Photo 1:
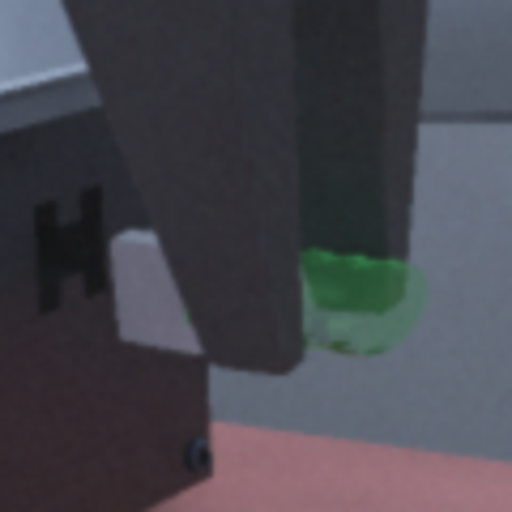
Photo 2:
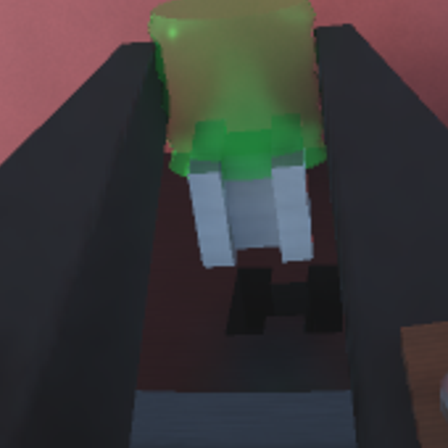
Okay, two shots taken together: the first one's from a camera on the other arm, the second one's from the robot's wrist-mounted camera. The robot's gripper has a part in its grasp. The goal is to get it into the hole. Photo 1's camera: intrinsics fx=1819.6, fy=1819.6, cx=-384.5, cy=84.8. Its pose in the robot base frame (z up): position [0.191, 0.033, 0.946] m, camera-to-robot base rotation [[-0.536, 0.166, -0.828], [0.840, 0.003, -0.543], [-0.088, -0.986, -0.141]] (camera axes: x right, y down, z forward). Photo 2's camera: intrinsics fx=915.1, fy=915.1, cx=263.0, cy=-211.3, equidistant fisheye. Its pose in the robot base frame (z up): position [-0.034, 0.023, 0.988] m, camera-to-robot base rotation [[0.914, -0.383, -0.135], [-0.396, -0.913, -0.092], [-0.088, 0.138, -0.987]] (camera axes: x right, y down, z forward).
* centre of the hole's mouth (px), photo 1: (70, 249)
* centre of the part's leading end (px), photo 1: (144, 272)
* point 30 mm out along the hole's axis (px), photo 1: (245, 274)
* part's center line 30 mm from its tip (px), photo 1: (328, 301)
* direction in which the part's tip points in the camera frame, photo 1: [-0.64, -0.05, 0.77]
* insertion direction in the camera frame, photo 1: [-0.64, -0.05, 0.77]
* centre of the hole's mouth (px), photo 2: (287, 298)
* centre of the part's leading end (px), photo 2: (258, 234)
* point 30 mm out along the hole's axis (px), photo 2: (267, 137)
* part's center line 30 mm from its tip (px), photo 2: (236, 62)
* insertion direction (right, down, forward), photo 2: [0.10, 0.99, 0.13]
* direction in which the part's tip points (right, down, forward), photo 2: [0.10, 0.99, 0.13]
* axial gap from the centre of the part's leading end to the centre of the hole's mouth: 11 mm
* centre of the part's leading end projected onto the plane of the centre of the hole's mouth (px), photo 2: (266, 287)
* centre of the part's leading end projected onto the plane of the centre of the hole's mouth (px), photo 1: (85, 264)
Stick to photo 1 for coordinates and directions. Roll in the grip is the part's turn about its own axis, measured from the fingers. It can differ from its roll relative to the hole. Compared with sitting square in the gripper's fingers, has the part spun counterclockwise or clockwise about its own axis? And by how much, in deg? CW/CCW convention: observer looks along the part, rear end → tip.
0.0 deg
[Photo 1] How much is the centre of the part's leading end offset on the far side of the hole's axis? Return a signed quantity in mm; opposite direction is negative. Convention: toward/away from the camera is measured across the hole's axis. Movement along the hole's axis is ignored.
4
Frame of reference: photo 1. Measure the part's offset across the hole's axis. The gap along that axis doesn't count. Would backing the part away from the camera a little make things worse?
Yes
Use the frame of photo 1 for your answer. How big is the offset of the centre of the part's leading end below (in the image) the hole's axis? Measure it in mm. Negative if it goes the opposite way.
2
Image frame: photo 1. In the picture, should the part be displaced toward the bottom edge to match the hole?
No
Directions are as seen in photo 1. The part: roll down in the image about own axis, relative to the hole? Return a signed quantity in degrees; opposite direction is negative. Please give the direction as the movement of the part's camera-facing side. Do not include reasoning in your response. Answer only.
4.7
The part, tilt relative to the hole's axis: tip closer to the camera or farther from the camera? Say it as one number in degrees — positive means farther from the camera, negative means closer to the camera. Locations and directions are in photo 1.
0.0
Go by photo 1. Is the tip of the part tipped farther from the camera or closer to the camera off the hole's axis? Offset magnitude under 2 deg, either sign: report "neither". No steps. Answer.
neither
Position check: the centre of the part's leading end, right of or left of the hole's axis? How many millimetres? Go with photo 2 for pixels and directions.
left, 3 mm
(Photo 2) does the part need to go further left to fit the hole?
no
